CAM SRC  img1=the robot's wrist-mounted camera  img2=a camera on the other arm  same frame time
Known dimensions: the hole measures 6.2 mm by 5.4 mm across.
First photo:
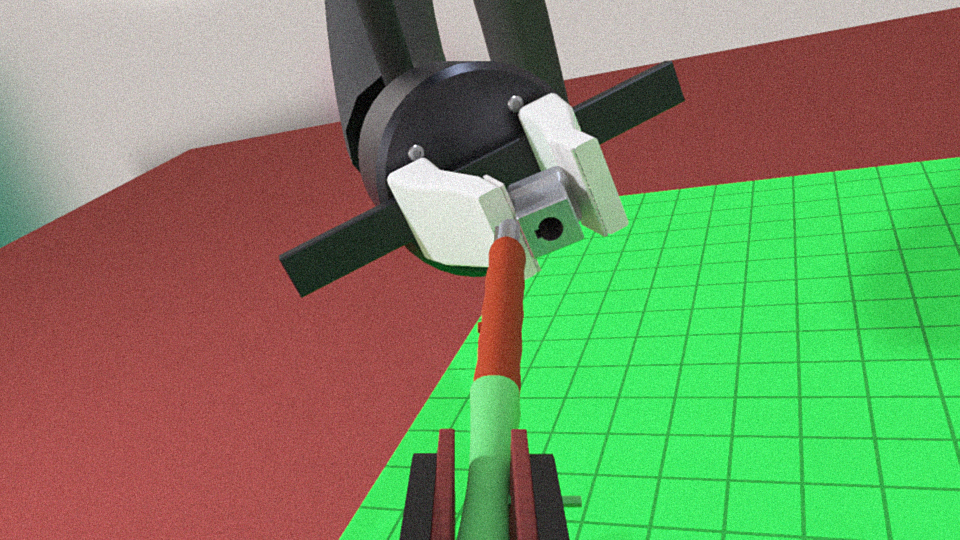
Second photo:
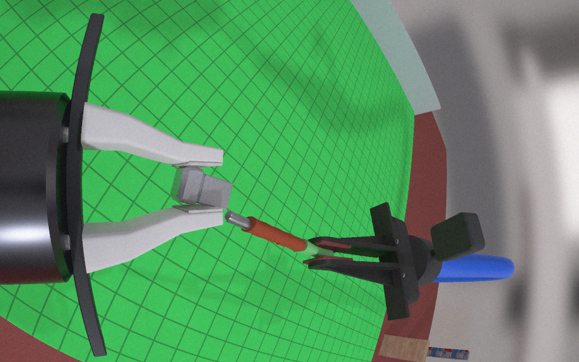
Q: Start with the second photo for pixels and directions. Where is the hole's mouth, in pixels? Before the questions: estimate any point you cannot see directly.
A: (224, 196)
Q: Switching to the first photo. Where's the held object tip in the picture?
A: (509, 227)
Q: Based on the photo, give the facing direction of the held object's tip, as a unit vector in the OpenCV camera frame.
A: [0.07, -0.54, 0.84]
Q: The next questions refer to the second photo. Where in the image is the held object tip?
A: (228, 215)
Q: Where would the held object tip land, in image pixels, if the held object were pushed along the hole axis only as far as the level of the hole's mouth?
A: (224, 214)
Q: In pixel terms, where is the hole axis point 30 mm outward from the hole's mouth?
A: (273, 209)
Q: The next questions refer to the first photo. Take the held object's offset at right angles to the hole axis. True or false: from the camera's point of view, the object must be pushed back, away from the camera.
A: True
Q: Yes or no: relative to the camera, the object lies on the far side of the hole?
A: No
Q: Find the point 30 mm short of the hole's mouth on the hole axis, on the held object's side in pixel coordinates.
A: (565, 281)
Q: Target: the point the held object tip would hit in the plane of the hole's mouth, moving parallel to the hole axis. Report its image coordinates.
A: (509, 225)
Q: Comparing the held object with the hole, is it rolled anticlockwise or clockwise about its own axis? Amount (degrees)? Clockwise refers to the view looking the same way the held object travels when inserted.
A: 19.3° clockwise
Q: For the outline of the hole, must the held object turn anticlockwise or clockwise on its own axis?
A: anticlockwise
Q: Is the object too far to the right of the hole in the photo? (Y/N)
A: N
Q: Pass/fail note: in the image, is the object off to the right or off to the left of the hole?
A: Off to the left
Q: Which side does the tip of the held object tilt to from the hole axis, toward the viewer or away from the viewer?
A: toward
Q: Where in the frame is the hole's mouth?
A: (550, 228)
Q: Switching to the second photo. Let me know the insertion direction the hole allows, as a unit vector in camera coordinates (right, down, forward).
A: [-0.72, -0.27, -0.64]
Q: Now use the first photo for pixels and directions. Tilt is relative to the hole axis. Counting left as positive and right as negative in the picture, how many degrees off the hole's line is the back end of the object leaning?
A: 6.5°
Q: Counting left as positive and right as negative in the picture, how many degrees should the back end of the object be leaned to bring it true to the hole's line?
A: -6.5°
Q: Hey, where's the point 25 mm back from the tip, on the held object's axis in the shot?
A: (504, 290)
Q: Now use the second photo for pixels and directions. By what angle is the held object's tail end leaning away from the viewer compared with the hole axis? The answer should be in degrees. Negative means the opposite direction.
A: 7.5
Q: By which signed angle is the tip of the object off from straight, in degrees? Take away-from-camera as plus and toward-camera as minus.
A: -7.5°
